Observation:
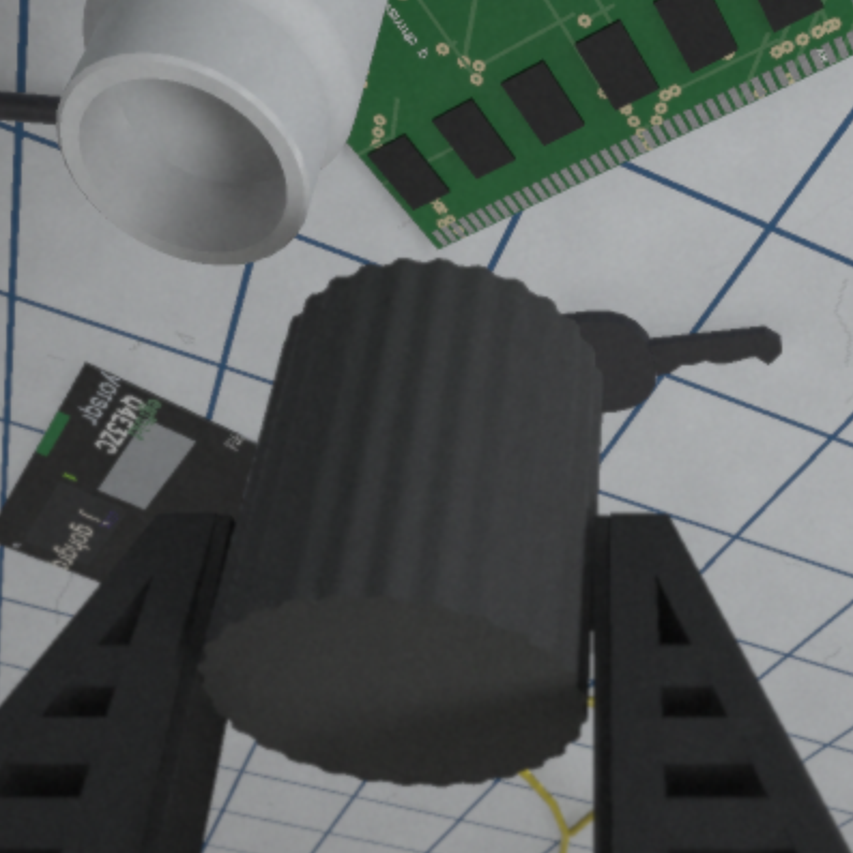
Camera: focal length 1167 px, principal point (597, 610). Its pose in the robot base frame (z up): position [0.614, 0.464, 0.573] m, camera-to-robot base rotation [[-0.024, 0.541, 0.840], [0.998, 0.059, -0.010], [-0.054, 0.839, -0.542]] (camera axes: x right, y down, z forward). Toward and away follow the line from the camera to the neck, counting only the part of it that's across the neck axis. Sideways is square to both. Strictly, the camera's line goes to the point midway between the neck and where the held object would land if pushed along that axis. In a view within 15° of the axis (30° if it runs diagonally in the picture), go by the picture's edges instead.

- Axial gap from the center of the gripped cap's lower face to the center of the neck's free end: 11.8 mm

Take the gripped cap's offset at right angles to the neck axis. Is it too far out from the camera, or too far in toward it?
Too far out from the camera, 1.3 mm.

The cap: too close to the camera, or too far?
Too far
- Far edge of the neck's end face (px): (173, 260)

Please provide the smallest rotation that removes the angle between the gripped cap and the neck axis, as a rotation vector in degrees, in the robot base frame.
[1, 1, 0]
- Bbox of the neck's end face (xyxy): [55, 56, 308, 268]
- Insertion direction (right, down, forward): [0.05, -0.84, 0.54]
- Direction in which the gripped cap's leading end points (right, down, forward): [0.04, -0.83, 0.56]
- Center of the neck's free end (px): (184, 171)

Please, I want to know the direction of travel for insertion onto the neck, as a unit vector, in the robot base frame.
[0.00, 0.00, -1.00]
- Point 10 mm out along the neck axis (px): (150, 260)
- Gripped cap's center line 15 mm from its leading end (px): (421, 540)

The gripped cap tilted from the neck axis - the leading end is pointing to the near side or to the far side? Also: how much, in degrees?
1 degree to the far side
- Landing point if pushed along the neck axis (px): (462, 281)
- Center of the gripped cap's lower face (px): (444, 385)

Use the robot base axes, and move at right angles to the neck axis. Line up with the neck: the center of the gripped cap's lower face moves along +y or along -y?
-y
